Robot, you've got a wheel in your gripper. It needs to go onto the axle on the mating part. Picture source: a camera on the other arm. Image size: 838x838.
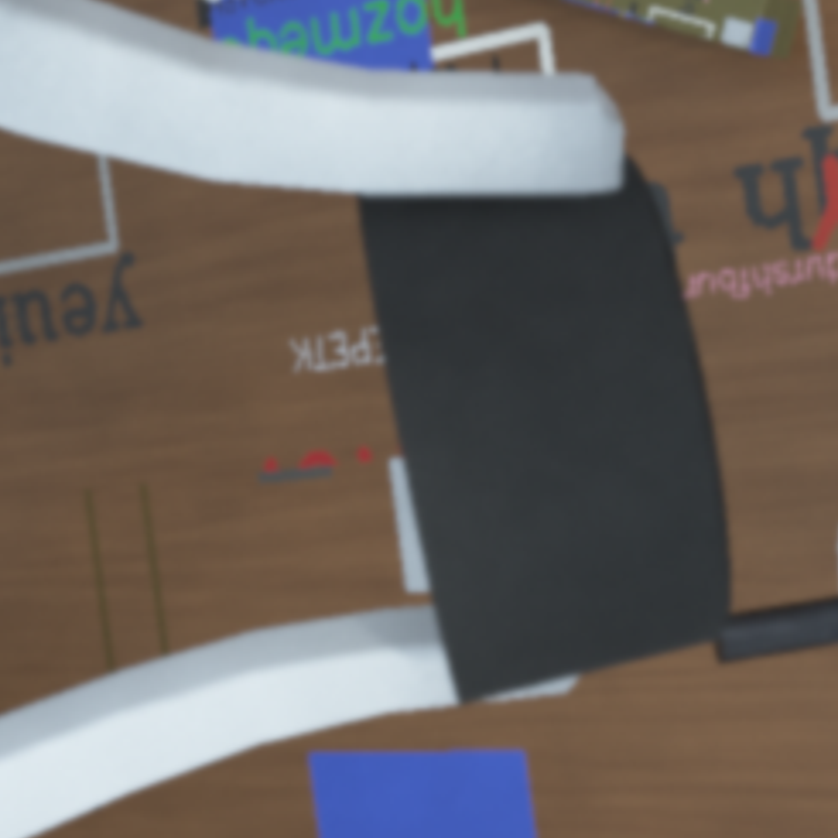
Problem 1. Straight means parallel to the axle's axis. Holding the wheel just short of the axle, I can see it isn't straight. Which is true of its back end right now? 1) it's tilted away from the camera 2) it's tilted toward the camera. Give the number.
1
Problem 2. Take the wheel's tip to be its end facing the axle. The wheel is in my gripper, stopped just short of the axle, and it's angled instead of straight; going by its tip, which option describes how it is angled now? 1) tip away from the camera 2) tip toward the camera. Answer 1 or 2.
2
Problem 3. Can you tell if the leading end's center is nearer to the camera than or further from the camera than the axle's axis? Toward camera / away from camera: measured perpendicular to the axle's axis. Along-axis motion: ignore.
Nearer
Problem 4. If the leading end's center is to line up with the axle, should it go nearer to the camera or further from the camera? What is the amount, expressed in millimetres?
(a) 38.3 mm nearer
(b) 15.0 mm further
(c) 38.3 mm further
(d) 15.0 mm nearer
b
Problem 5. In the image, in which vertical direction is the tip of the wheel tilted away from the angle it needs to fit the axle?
Up
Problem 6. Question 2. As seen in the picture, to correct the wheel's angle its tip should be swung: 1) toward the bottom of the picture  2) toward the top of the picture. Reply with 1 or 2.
1
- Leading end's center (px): x=670, y=393
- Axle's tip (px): x=717, y=640
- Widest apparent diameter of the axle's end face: 50 px
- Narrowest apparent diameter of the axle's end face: 10 px
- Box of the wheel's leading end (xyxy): [616, 148, 734, 636]
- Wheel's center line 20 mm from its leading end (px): x=433, y=441
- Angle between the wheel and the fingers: 10 degrees
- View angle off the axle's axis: 78 degrees
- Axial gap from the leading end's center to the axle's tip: 4.5 mm
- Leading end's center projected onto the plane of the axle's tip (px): x=721, y=387
